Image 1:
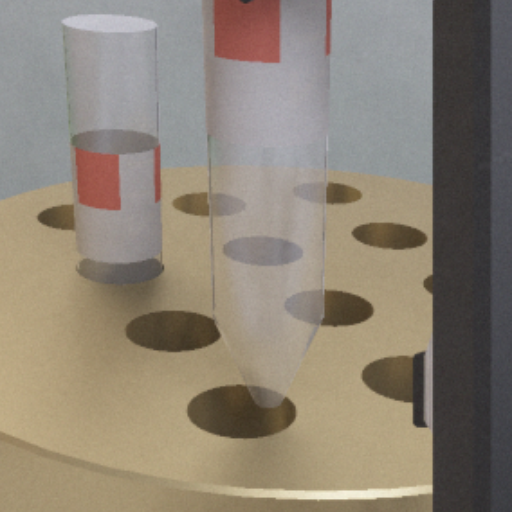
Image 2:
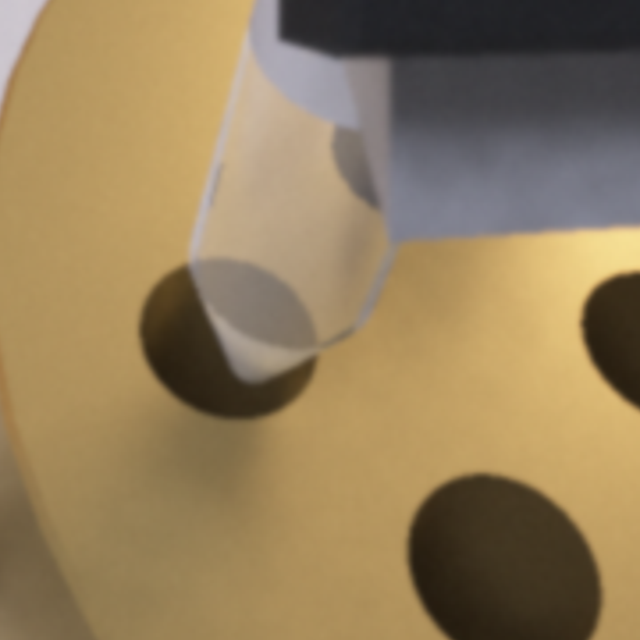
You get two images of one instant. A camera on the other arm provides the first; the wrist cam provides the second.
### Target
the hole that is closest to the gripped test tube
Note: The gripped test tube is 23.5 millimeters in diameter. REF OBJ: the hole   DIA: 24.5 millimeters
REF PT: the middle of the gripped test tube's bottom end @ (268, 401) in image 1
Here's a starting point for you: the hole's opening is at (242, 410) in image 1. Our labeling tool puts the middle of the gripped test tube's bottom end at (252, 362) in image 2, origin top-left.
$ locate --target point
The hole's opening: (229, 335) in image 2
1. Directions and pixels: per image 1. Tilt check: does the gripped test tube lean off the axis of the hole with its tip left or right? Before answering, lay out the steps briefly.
Tip at (268, 401)
50 mm back along its center line: (267, 180)
If it were straight, that would be at (276, 182)
The difference has a component of 8.5 px left
At about 5.06 px/mm, that's 8.5 / 5.06 = 1.7 mm
Its top leans asin(1.7 / 50) = 2° that way, so its tip points right
Answer: right
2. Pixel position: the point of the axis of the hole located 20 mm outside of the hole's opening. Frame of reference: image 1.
(243, 329)
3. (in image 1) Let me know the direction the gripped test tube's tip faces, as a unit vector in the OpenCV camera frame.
[-0.04, 0.86, 0.50]
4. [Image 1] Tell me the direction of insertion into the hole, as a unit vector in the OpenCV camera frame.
[-0.07, 0.86, 0.51]
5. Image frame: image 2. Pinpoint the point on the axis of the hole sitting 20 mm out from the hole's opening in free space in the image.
(257, 249)
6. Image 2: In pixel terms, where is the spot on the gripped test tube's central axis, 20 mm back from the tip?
(283, 271)
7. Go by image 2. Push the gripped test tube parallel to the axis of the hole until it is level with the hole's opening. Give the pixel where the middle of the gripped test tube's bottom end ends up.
(249, 372)
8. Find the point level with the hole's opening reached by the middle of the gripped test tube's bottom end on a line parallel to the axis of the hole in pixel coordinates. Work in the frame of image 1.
(268, 411)
